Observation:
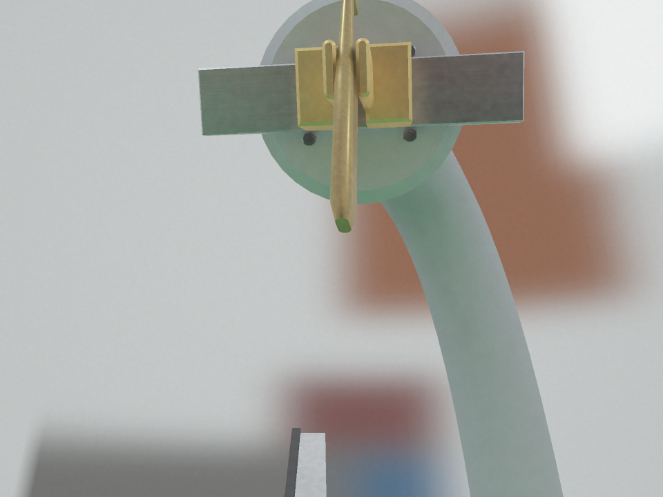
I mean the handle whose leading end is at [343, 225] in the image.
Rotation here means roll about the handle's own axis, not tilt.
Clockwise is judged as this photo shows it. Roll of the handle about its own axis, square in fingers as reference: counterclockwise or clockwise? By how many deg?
Counterclockwise, 6°
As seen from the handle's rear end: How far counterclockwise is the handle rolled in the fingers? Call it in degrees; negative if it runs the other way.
-6
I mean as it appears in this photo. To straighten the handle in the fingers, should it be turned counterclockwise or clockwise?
Clockwise
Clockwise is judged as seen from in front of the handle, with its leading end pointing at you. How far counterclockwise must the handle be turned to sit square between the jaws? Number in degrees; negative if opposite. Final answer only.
-6
